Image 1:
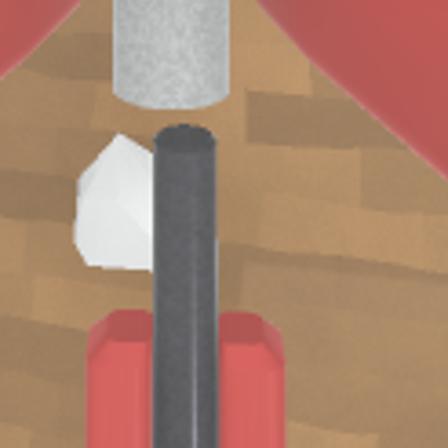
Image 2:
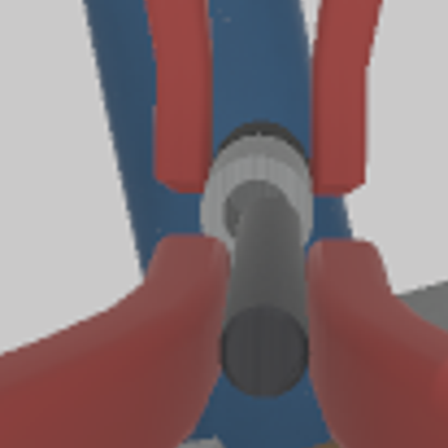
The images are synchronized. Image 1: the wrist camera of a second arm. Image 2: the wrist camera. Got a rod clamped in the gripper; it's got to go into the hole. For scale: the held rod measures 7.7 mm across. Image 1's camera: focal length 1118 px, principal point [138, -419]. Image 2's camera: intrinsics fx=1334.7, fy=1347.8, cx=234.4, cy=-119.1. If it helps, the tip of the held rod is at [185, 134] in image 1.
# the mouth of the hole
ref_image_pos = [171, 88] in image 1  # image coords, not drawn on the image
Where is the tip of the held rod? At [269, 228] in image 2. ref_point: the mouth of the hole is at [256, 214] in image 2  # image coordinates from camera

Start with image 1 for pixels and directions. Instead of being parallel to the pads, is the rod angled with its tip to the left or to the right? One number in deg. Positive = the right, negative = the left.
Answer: 0
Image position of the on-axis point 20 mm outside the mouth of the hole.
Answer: [171, 263]
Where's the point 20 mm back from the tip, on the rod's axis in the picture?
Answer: [185, 310]
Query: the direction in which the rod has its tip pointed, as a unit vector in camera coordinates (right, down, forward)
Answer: [0.00, -0.99, 0.10]
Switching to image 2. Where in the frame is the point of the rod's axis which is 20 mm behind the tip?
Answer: [267, 271]
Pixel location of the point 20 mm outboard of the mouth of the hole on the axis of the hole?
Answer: [253, 253]
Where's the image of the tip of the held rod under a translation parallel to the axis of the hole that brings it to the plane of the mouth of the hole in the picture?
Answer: [270, 218]
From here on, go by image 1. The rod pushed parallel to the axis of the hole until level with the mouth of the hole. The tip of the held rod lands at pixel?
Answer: [185, 87]
